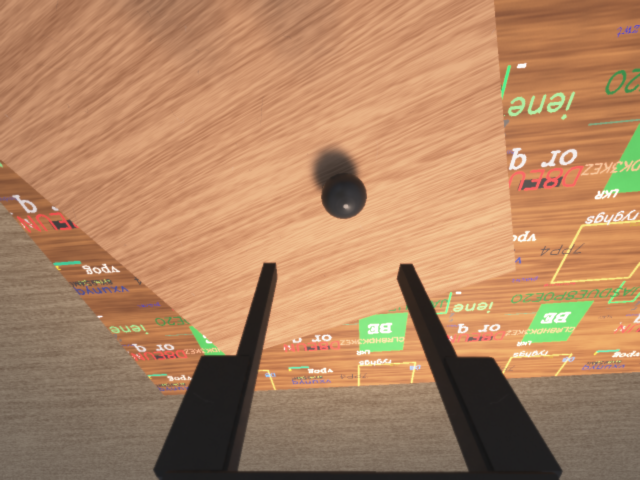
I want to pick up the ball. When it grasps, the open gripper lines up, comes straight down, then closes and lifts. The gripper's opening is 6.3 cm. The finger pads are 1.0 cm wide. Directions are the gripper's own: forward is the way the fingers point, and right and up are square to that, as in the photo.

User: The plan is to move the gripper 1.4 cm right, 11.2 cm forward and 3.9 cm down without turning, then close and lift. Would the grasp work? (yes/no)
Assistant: no
